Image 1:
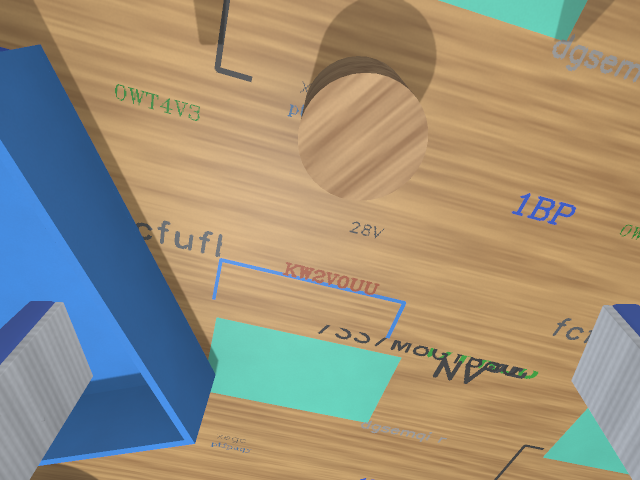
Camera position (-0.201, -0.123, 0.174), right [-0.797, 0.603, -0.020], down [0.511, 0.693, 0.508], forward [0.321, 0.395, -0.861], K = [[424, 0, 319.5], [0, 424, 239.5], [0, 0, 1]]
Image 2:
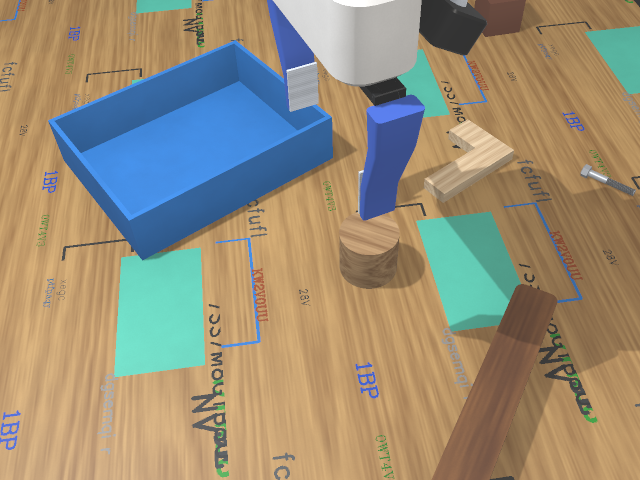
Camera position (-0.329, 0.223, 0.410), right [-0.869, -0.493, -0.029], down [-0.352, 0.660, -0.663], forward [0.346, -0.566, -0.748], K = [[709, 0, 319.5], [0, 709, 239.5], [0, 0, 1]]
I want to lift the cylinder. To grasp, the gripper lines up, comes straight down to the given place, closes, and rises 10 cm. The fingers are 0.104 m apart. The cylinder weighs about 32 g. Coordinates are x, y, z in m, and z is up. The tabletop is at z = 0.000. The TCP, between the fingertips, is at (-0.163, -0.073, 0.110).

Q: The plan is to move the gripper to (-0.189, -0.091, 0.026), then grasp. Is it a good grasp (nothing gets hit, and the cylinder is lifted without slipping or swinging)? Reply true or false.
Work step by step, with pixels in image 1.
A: Open fingertips: (206, 100) and (512, 98)
Their height above the table: 0.026 m
Way in: clear.
The fingers overlap it by 0.012 m from their tips.
Width at the pads: 0.042 m
Once gripped, the pads press on it about 5° from head-on.
Weight: about 32 g
Center of mass: (359, 125), 0.011 m horizontally from the middle of where it's gripped
The pads can hold that.
Answer: true

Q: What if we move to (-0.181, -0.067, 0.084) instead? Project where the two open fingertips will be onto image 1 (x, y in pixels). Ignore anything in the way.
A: (192, 252) and (608, 253)

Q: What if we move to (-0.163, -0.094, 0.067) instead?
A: (95, 181) and (473, 181)

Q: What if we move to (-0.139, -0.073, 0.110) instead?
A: (11, 389) and (473, 394)

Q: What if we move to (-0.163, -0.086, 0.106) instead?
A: (36, 285) and (549, 288)

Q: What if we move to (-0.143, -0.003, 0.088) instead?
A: (247, 443) and (561, 448)
